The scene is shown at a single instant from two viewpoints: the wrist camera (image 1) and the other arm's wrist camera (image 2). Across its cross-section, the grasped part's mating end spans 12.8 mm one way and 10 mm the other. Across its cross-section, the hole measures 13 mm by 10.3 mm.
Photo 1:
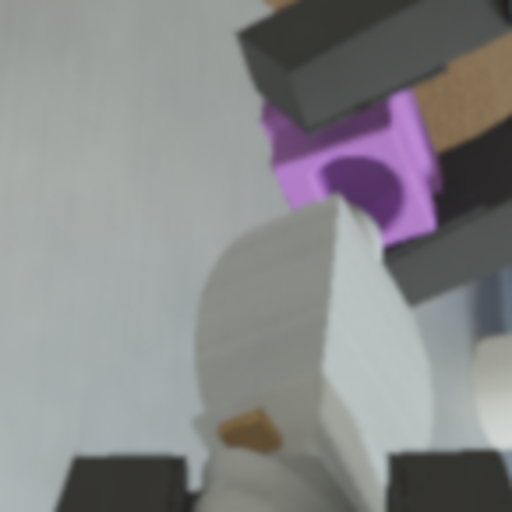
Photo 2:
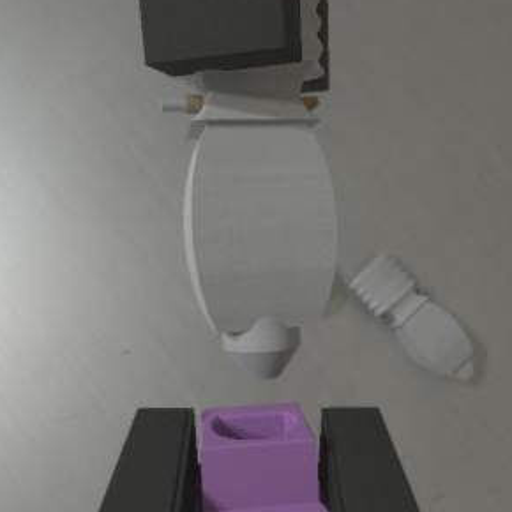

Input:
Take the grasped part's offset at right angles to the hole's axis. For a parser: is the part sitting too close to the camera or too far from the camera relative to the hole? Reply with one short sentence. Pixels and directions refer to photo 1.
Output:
It is too close to the camera.
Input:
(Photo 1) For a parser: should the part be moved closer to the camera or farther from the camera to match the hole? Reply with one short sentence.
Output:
It should be moved farther from the camera.
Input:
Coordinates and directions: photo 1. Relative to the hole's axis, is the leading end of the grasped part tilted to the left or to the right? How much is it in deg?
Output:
3 degrees right
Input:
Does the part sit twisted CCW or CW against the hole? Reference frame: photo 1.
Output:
It sits twisted 7° CCW.
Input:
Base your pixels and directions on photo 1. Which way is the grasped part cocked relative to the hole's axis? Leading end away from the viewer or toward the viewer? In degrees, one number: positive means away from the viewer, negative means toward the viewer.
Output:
-1
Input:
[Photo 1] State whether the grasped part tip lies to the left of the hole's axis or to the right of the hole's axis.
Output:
Left
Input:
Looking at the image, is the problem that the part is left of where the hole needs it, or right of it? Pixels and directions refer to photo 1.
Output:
It's left of it.
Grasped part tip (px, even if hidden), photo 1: [330, 220]
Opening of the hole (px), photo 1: [353, 199]
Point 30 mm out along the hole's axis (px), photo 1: [358, 349]
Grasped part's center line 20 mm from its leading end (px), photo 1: [320, 324]
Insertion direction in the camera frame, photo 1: [0.03, -0.46, 0.89]
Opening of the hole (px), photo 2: [253, 422]
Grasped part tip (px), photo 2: [263, 375]
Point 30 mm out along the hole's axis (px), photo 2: [244, 235]
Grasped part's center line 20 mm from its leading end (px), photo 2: [257, 254]
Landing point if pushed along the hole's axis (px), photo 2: [265, 415]
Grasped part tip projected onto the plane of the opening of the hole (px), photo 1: [331, 191]
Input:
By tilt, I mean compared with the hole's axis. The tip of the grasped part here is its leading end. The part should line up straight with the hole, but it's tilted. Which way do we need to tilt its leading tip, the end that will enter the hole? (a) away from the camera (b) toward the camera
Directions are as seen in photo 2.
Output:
a
